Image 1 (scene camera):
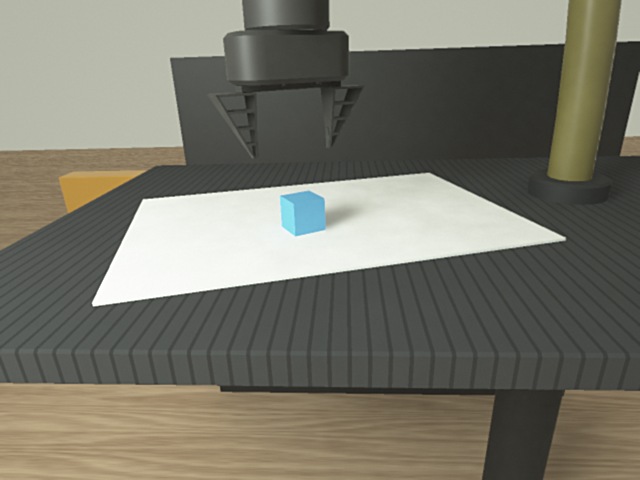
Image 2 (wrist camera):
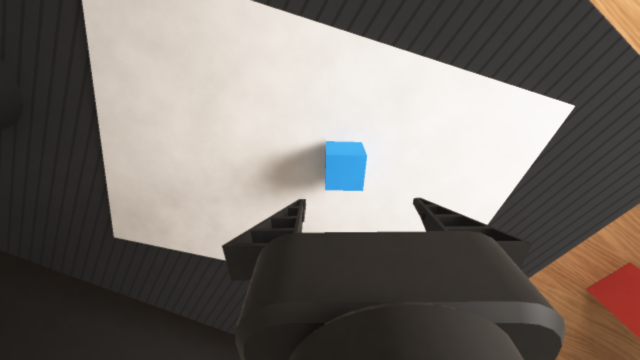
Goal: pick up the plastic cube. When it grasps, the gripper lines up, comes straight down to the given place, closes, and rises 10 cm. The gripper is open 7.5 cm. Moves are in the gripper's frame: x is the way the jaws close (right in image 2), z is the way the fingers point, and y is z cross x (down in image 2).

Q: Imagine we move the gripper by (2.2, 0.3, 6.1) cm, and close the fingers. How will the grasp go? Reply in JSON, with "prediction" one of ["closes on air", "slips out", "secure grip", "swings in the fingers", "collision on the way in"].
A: {"prediction": "collision on the way in"}

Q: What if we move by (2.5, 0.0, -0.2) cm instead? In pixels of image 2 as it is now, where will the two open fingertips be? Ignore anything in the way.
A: (341, 203) and (449, 201)

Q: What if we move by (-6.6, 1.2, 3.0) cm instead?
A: (230, 195) and (319, 194)
